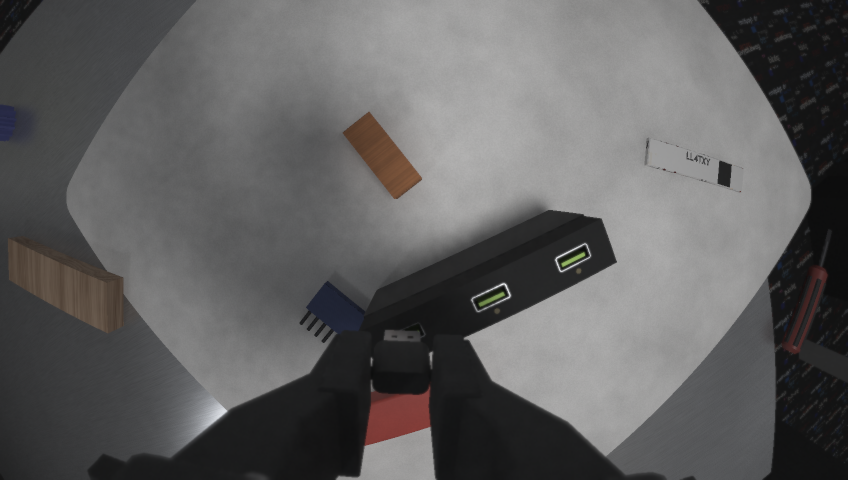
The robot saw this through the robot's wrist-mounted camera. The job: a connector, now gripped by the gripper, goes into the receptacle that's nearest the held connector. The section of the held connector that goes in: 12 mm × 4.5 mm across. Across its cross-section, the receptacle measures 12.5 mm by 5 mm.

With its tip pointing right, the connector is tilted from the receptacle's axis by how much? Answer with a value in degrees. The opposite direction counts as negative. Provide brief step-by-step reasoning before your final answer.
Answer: Tip at (402, 336)
30 mm back along its center line: (400, 379)
If it were straight, that would be at (396, 374)
The difference has a component of 5.0 px right
At about 3.67 px/mm, that's 5.0 / 3.67 = 1.4 mm
Its back end leans asin(1.4 / 30) = 3° that way, so its tip points left
Answer: -3

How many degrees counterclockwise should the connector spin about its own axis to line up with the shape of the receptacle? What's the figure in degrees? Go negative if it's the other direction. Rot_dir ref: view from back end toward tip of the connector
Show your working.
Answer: Across its tip, its midline runs from (384, 335) to (419, 337)
Matched to the receptacle, that would run from (386, 342) to (418, 329)
So it's rolled about 28° clockwise
Answer: 28

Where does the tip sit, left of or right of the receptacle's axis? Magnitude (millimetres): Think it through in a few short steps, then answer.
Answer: Tip at (402, 336), receptacle at (405, 335)
Gap along the axis ≈ 3.7 mm
Pushed straight in, it lands at (402, 332)
Its miss has a component of 3.3 px left
Scale that way ≈ 2.83 px/mm
Offset = 3.3 / 2.83 = 1.2 mm
Answer: left, 1.2 mm

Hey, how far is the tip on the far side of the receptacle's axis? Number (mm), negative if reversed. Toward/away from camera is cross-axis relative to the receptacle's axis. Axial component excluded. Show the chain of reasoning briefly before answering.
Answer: Tip at (402, 336), receptacle at (405, 335)
Gap along the axis ≈ 3.7 mm
Pushed straight in, it lands at (402, 332)
Its miss has a component of 2.7 px towards the camera
Scale that way ≈ 2.62 px/mm
Offset = 2.7 / 2.62 = 1.0 mm
Answer: -1.0

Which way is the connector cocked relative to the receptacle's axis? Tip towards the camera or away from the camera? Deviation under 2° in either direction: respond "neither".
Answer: towards

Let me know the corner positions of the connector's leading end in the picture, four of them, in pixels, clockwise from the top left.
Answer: (385, 329), (420, 331), (419, 342), (384, 341)

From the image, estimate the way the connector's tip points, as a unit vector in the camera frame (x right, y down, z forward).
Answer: [-0.04, -0.16, 0.99]
